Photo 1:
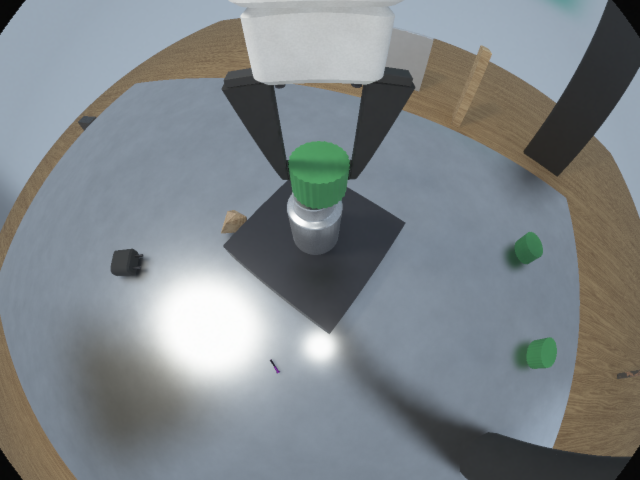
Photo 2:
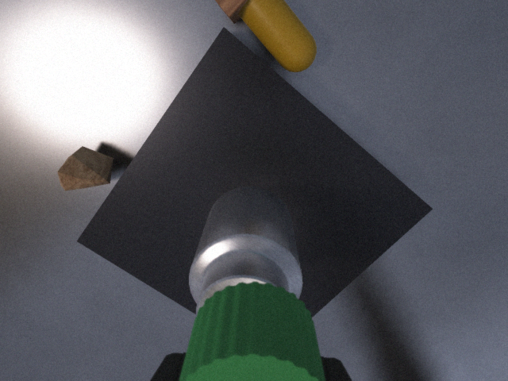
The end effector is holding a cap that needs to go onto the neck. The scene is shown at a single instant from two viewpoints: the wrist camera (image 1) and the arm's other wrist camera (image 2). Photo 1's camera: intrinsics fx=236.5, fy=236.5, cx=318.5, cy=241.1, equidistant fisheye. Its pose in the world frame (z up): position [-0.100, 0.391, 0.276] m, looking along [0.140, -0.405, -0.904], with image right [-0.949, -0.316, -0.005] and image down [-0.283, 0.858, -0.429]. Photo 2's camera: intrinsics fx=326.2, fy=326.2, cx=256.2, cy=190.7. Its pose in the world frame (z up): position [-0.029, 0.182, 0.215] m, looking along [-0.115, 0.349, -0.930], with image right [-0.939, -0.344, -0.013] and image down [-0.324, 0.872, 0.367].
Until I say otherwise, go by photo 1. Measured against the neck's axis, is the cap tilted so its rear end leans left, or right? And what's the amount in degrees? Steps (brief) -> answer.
Leading end at [319, 186]
30 mm back along its center line: [319, 161]
If it were straight, that would be at [319, 161]
The difference has a component of 0.0 px right
At about 1.35 px/mm, that's 0.0 / 1.35 = 0.0 mm
Its rear end leans asin(0.0 / 30) = 0° that way
=> 0°
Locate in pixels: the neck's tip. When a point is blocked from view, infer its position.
[314, 192]
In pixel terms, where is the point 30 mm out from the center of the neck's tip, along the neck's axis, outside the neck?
[313, 168]
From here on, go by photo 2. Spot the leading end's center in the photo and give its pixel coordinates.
[254, 331]
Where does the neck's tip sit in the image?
[243, 316]
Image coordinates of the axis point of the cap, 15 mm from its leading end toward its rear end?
[253, 365]
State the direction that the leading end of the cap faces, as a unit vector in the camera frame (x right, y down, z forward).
[0.01, -0.37, 0.93]
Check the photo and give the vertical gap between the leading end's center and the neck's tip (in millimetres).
7.9
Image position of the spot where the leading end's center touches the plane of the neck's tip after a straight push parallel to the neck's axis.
[254, 316]
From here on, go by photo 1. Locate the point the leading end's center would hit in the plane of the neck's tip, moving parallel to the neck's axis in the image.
[319, 192]
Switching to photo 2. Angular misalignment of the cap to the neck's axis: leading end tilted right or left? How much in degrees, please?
0°
